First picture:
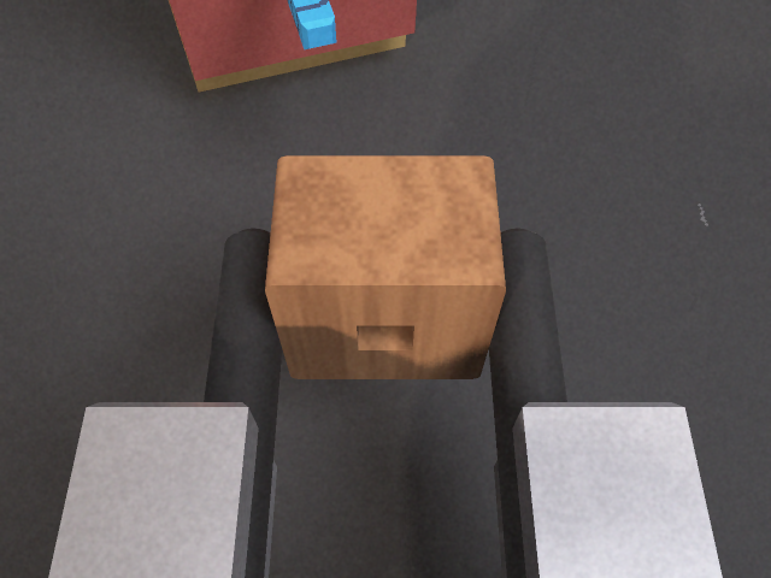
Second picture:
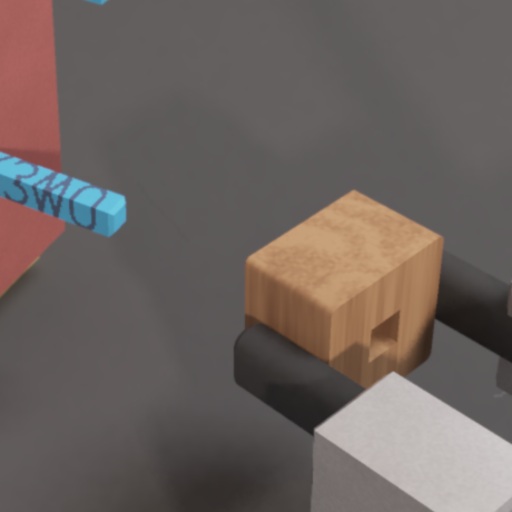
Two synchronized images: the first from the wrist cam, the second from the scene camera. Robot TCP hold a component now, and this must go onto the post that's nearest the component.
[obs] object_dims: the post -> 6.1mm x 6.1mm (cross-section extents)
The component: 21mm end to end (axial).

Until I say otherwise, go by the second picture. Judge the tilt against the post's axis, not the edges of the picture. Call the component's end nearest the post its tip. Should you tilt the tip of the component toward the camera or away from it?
toward
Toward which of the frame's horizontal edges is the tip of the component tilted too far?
Toward the top edge
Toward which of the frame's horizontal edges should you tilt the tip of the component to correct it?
Toward the bottom edge
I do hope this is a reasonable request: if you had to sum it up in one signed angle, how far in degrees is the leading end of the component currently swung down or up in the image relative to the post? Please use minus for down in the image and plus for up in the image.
+9.4°
